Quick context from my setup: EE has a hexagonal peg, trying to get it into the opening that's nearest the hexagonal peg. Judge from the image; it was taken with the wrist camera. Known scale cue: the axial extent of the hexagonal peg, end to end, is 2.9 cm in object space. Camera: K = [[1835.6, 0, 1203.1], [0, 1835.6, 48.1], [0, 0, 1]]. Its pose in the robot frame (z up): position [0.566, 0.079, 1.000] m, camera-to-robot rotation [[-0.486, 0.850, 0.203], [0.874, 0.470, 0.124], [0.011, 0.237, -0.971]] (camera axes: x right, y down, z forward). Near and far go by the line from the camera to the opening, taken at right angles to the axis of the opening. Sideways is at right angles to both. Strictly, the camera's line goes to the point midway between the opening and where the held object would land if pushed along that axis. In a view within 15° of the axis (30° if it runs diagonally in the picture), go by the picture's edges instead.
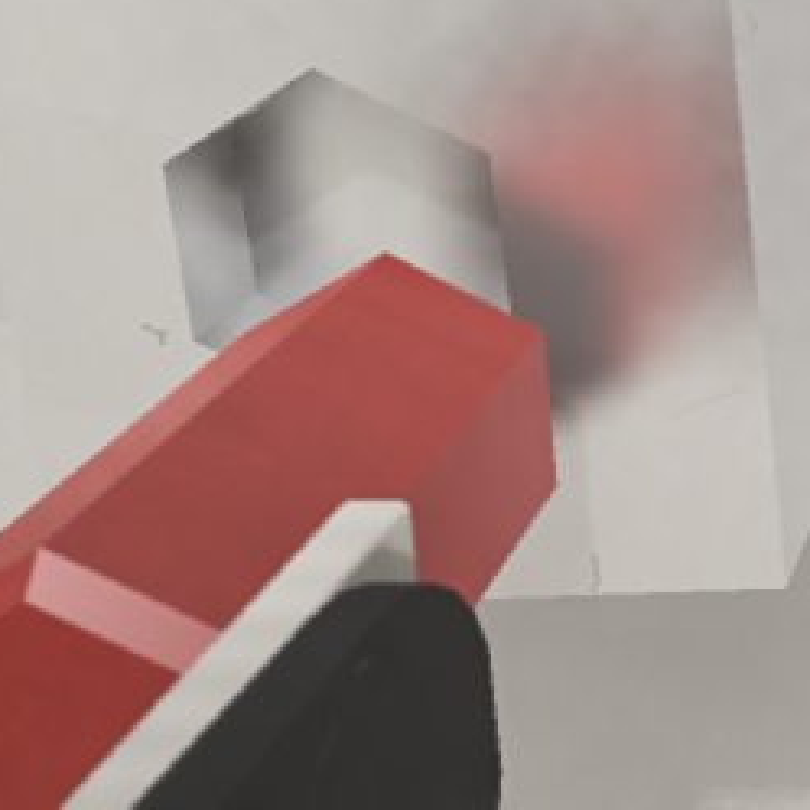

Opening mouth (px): (339, 248)
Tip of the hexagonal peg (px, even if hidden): (412, 399)
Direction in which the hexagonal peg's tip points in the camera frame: [-0.02, -0.25, 0.97]
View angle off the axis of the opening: 31°
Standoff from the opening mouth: 4.8 mm
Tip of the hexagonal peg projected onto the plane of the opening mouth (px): (452, 358)
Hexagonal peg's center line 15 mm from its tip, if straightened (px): (257, 561)

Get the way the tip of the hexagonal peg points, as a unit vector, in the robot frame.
[-0.01, -0.01, -1.00]

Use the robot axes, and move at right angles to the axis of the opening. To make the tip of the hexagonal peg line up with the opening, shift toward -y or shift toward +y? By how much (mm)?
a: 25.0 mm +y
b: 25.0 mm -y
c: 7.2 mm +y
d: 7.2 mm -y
d

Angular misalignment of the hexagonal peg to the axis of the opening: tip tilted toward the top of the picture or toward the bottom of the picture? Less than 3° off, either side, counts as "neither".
neither

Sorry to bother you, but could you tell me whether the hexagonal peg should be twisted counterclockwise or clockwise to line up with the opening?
Counterclockwise

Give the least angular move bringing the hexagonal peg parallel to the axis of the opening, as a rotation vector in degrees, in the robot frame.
[1, 0, 0]

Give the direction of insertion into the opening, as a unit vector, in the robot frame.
[0.00, 0.00, -1.00]
